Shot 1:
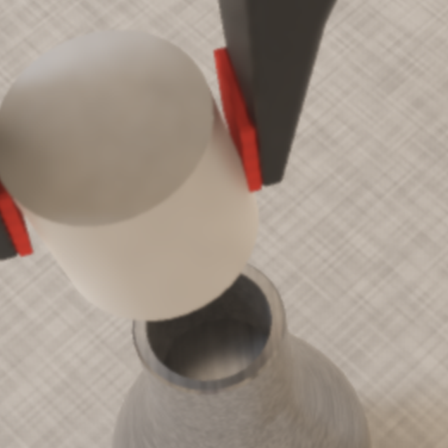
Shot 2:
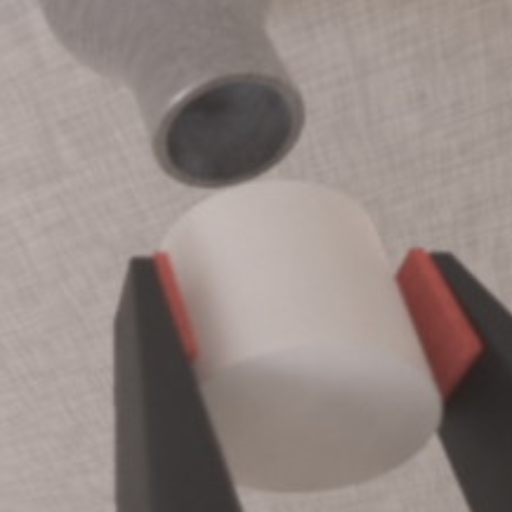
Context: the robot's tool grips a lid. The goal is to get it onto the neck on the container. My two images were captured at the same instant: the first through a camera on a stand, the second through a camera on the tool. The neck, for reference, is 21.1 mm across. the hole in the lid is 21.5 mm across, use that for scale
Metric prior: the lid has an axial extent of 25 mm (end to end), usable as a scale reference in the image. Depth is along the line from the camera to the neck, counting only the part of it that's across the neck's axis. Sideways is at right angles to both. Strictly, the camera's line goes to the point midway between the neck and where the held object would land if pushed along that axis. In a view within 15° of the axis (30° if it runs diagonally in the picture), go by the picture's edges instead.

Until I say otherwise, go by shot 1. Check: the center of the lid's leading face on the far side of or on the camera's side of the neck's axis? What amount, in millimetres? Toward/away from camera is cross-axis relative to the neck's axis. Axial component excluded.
0.9 mm to the far side

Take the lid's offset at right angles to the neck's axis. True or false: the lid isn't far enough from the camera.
False

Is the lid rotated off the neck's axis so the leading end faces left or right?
right
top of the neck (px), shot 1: [208, 322]
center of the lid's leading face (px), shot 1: [159, 229]
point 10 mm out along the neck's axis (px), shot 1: [200, 289]
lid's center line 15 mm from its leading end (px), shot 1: [126, 169]
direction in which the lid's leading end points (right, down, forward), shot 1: [0.14, 0.41, 0.90]
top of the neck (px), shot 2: [228, 133]
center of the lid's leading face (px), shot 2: [263, 258]
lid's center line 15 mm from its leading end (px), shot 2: [286, 353]
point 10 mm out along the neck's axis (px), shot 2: [248, 179]
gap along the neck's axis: 26.1 mm
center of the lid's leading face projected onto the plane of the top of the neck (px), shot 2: [209, 128]
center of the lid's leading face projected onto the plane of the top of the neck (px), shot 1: [186, 322]

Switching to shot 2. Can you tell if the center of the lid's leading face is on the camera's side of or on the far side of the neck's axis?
camera's side
